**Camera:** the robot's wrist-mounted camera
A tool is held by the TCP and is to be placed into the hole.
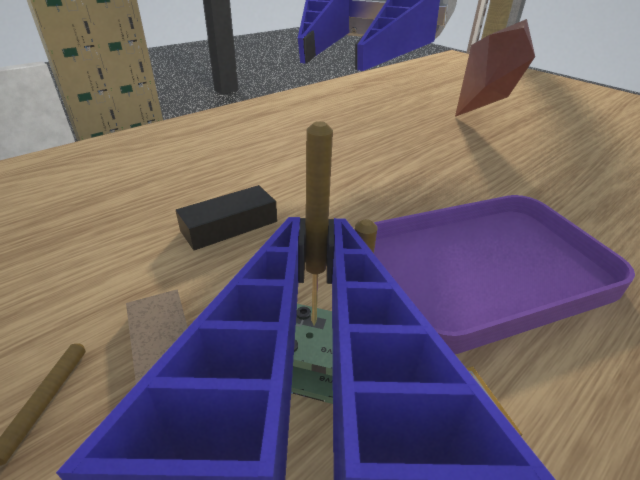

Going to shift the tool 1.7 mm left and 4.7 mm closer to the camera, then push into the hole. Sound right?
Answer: Not yet. That move goes the wrong way. Move the tool 1.7 mm left and 4.7 mm farther from the camera. Then guide it straight in.
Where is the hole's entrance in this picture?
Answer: (309,335)
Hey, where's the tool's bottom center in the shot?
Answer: (314,325)
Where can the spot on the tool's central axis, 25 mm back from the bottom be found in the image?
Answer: (315,280)
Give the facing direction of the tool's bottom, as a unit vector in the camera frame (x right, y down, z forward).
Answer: [-0.04, 0.78, 0.62]
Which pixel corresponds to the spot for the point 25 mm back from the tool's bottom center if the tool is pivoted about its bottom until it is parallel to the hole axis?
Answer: (315,280)
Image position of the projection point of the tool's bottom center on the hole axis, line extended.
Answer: (310,316)
